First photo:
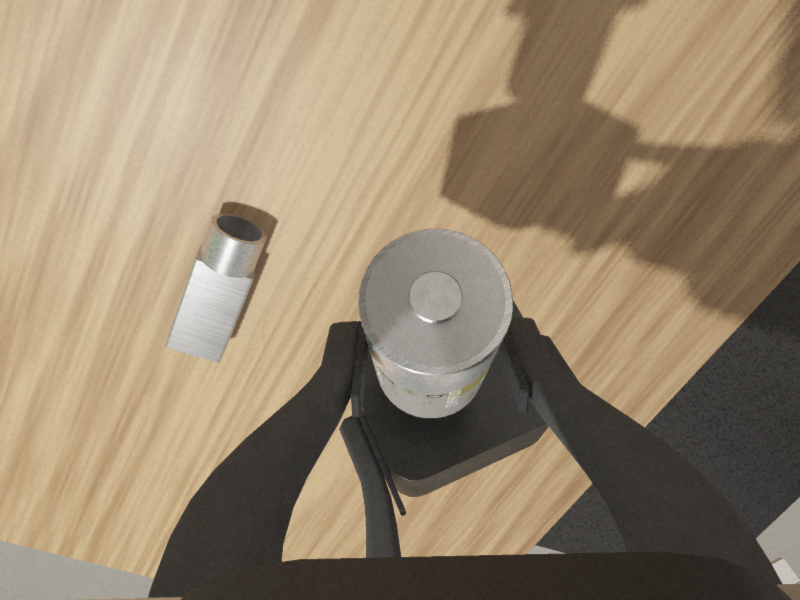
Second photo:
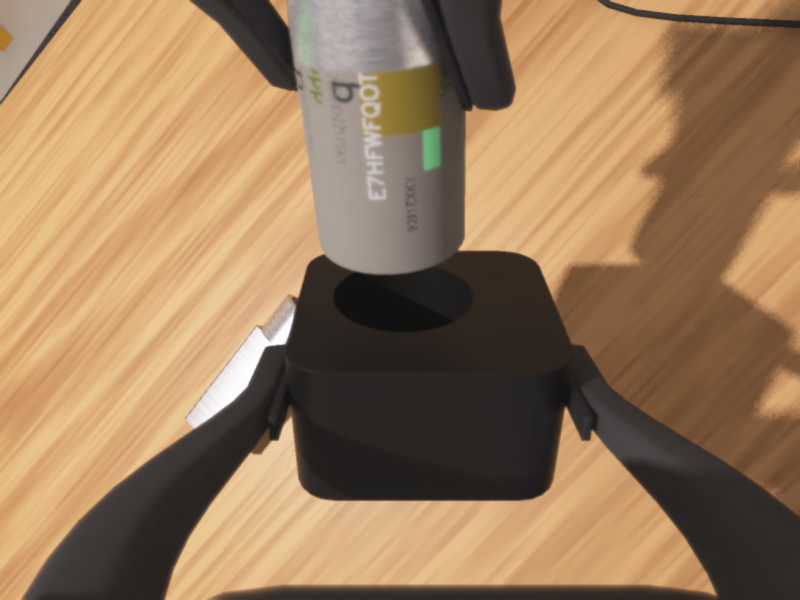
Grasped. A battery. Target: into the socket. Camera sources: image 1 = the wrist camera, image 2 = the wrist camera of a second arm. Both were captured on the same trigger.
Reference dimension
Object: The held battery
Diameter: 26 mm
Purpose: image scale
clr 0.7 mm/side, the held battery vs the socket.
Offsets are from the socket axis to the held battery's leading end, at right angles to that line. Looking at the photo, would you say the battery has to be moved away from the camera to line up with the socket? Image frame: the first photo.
Yes
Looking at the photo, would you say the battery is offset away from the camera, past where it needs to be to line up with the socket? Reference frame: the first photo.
No
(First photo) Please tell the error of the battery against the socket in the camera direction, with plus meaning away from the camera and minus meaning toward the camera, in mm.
-4 mm
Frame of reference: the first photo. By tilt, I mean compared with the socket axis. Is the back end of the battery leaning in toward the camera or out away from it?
toward
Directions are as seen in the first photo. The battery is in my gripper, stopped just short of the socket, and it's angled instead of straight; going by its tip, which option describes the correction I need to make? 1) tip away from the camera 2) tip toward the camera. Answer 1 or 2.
2
